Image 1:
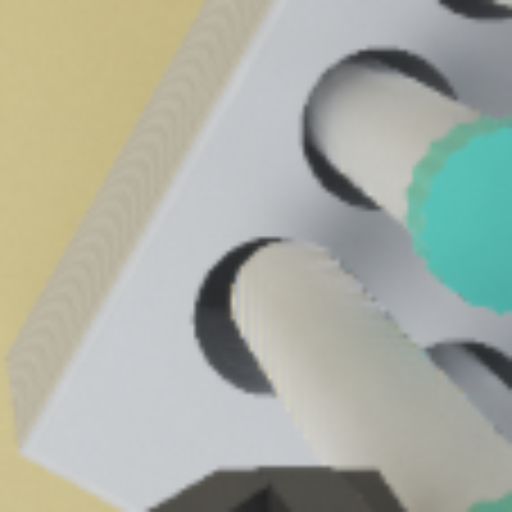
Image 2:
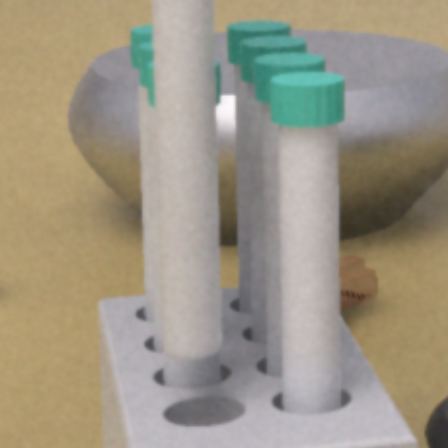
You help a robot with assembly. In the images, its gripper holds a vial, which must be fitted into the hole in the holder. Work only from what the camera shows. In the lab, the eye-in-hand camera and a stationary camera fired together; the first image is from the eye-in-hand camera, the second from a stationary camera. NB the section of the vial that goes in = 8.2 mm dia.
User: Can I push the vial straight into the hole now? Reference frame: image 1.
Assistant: Not yet. Move the vial 2.7 mm down in the image. Then guide it straight in.
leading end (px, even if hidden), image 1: (290, 297)
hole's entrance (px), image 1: (273, 316)
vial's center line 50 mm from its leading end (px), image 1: (411, 457)
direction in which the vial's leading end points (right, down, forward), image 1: [0.00, -0.15, 0.99]
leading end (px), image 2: (192, 350)
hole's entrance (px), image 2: (204, 411)
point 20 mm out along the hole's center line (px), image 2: (201, 275)
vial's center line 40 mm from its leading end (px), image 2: (184, 73)
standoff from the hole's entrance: 8.4 mm
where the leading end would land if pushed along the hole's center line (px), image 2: (193, 406)
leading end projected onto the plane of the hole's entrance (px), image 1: (275, 278)
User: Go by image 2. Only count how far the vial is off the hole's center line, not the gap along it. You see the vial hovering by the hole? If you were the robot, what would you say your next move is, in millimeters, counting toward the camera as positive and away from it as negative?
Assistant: +2.3 mm
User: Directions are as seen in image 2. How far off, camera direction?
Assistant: 2.3 mm too far from the camera.
